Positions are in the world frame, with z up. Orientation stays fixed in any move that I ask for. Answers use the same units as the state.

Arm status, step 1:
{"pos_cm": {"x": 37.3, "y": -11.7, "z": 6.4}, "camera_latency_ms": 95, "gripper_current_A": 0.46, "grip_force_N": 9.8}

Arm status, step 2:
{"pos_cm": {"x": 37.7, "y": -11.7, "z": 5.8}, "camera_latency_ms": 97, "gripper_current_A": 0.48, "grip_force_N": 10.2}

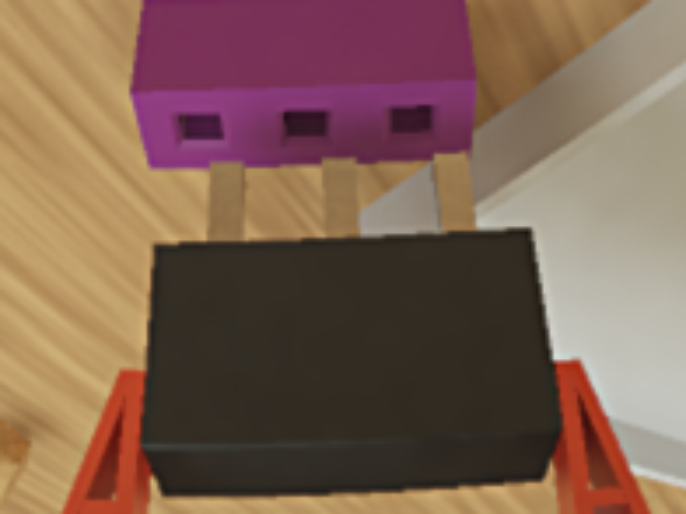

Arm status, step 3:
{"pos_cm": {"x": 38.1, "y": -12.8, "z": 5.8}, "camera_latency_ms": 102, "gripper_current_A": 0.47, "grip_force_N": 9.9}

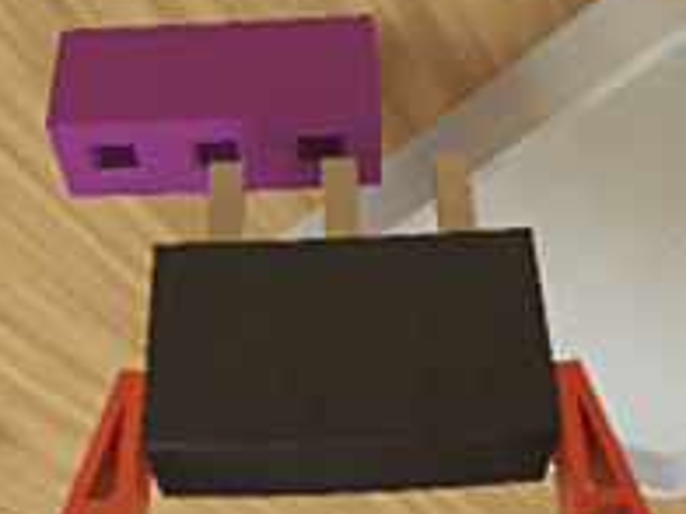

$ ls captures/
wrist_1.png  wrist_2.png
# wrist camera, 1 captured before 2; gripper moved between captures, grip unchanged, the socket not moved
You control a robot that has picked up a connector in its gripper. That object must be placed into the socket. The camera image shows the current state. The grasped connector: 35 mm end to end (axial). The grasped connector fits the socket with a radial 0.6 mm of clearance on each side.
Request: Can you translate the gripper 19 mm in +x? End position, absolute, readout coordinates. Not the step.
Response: {"x": 40.0, "y": -12.8, "z": 5.8}
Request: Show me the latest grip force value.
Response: 9.9 N
